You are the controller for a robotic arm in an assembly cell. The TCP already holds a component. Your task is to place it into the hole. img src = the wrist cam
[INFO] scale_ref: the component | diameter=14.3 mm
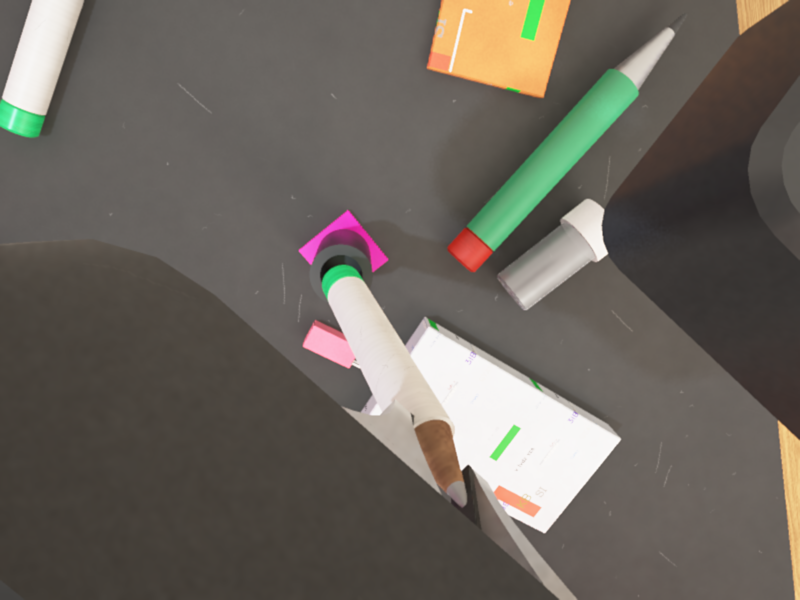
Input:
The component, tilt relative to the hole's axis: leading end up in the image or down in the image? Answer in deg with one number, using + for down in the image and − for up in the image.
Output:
-14.0

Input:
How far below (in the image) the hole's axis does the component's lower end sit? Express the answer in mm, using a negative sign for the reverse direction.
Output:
0.0

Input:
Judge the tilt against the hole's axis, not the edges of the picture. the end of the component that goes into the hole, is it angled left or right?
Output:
left

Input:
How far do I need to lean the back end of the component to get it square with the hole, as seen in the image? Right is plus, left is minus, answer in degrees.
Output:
-16.1°

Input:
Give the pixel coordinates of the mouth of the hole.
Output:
(341, 275)

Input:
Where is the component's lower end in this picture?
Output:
(340, 281)

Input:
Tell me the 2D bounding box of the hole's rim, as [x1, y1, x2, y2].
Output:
[320, 254, 362, 295]

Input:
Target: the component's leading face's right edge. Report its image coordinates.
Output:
(356, 279)

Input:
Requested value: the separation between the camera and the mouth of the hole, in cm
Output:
19.9 cm

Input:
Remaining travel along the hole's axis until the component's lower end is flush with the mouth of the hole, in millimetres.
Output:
Unclear from nearly end-on: about 0 to 13 mm. A look from the side would settle it.

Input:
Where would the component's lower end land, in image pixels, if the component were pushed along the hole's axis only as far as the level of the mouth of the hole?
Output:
(341, 275)

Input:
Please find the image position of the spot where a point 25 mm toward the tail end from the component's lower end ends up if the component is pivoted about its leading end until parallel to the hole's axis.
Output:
(338, 301)
